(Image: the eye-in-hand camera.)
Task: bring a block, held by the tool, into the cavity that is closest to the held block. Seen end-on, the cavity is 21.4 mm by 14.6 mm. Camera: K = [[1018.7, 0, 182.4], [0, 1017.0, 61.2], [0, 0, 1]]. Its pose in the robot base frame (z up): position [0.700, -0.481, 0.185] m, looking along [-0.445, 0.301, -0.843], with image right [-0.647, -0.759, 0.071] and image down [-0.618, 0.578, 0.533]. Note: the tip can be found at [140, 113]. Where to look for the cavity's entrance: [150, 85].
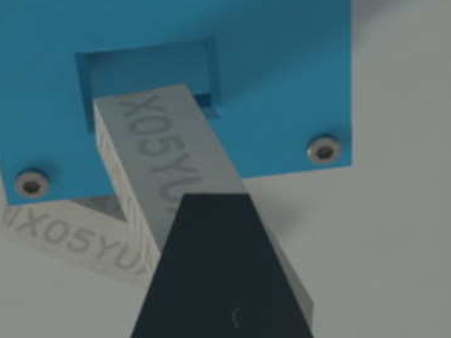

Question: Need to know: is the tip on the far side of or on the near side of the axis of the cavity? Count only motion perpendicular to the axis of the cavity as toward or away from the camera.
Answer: Far side
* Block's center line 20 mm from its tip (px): [172, 179]
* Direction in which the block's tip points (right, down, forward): [-0.30, -0.49, 0.82]
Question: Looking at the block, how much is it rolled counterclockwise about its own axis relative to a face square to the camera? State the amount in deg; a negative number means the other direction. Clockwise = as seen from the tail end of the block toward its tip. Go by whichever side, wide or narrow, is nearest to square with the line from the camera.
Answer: -20
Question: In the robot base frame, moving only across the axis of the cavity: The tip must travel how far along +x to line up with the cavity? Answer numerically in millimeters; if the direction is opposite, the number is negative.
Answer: 2.2
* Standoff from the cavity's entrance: 2.1 mm
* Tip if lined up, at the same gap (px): [150, 92]
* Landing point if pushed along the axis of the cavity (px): [140, 107]
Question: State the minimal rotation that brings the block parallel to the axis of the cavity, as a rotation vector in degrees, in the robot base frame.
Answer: [-11, 8, 0]
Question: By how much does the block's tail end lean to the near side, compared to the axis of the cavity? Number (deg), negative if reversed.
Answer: 1
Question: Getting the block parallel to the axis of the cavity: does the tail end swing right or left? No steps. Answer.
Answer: Left
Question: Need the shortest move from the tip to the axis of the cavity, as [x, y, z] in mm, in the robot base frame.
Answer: [2.2, -4.4, 0.0]
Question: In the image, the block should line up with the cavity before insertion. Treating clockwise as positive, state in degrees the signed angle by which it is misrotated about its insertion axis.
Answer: +5°
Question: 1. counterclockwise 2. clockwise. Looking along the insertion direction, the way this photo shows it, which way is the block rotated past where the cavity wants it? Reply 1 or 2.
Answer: 2
